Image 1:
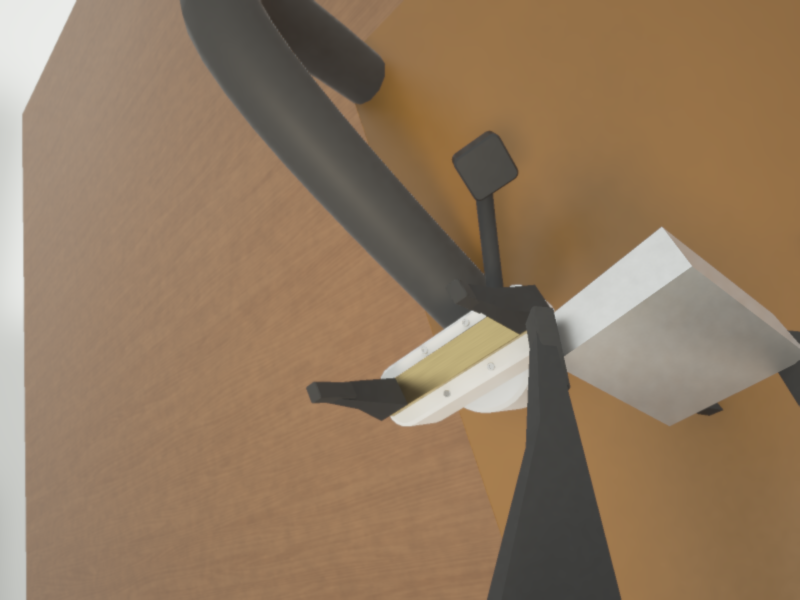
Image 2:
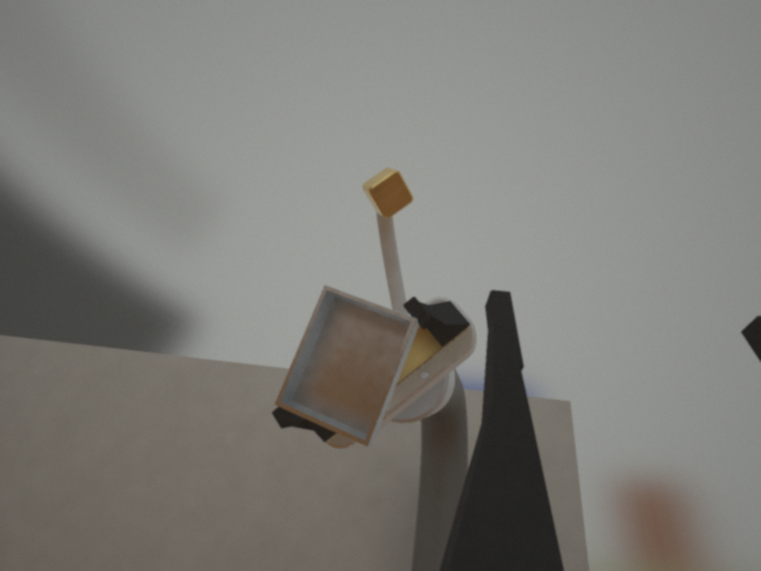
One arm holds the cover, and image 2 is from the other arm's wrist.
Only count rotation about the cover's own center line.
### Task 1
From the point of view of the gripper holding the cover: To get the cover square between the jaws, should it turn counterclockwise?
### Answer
yes
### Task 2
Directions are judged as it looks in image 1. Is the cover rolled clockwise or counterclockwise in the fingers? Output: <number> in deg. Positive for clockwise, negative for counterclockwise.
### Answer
30.4
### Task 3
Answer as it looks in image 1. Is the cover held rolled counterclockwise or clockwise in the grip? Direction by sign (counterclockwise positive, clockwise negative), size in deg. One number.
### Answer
-30.4
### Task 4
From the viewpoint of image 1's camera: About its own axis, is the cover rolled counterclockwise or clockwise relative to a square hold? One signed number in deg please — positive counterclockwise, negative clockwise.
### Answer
-30.4
